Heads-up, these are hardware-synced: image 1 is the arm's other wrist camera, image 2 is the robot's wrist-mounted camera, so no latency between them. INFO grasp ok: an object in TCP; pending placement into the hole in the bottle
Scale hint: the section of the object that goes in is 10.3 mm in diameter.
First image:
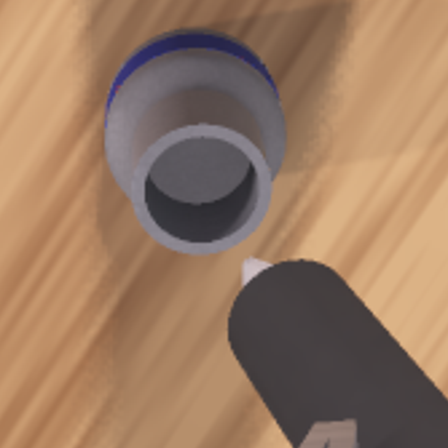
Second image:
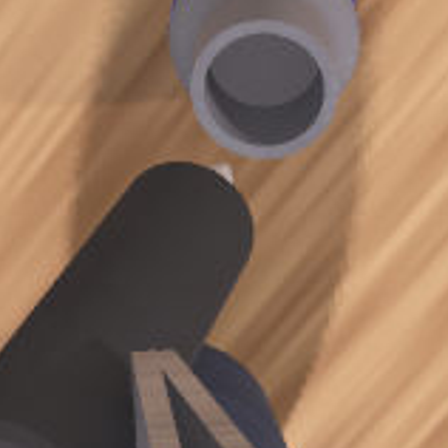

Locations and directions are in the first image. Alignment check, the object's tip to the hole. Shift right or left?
left
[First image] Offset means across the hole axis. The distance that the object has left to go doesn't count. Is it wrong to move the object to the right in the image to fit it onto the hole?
Yes
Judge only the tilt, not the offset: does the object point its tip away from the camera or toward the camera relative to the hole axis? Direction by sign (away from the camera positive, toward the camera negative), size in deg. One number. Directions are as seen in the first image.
-1
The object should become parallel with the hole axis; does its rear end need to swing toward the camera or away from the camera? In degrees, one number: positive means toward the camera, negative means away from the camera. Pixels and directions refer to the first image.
1
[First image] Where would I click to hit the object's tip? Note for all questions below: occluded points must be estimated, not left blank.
[250, 265]
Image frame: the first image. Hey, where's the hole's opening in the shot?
[202, 190]
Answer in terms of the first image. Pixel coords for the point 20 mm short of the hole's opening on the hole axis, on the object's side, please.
[208, 246]
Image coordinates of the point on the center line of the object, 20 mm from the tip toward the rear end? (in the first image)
[301, 334]
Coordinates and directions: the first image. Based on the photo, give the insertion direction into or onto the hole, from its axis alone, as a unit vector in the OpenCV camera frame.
[-0.19, -0.26, 0.95]
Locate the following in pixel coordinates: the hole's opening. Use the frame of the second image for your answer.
[263, 90]
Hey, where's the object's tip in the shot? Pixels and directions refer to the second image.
[222, 171]
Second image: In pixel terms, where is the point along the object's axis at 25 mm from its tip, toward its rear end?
[163, 261]
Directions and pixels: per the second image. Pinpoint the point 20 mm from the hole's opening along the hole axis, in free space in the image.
[264, 146]
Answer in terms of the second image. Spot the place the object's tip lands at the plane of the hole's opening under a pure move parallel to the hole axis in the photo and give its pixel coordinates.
[227, 90]
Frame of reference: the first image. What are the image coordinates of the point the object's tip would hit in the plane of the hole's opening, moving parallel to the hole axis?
[236, 186]
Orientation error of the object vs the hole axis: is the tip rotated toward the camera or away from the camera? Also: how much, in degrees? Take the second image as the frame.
0 degrees
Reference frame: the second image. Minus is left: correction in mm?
4.7 mm
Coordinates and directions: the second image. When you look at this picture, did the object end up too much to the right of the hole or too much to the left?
left
